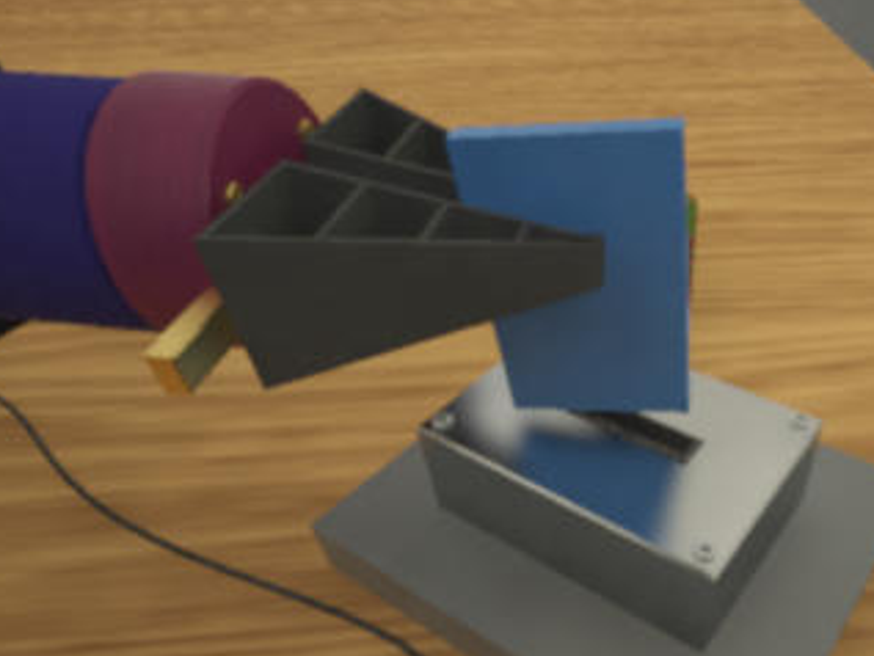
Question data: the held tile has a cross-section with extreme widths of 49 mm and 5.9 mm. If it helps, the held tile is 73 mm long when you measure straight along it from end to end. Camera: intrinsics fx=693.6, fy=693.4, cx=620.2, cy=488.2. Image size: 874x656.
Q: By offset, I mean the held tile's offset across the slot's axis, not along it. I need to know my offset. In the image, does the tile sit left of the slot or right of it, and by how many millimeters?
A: Left of it, 3.4 mm
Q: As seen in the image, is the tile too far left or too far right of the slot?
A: Too far left
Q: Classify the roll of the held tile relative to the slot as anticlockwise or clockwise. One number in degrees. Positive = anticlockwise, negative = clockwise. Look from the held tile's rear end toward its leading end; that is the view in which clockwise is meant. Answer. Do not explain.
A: 25.8
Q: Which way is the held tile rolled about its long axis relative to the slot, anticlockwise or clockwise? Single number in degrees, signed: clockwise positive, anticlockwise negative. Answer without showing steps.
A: -25.8
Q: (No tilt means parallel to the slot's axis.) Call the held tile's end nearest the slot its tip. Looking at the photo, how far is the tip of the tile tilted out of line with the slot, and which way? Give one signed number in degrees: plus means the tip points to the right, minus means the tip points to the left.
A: 4.6°
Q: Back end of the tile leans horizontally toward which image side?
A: Left
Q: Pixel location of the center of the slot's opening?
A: (613,414)
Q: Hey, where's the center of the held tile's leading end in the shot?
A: (601,404)
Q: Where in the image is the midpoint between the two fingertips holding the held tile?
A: (606,249)
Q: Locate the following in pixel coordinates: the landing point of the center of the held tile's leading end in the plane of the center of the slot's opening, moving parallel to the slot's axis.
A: (601,417)
